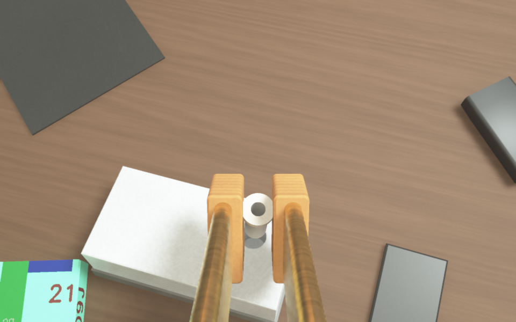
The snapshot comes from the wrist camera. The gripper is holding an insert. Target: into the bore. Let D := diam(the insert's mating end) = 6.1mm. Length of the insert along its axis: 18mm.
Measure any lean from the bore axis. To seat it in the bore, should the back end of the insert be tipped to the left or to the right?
left
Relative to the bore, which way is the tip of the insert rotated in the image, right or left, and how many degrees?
Left, 2 degrees
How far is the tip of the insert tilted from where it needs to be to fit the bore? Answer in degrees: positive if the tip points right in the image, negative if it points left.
-2°
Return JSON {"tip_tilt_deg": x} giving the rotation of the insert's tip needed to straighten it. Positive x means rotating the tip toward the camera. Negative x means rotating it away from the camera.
{"tip_tilt_deg": 7}
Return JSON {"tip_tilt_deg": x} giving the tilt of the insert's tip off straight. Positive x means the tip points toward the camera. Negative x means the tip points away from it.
{"tip_tilt_deg": -7}
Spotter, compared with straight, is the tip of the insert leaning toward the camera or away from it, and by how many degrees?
Away from the camera, 7°
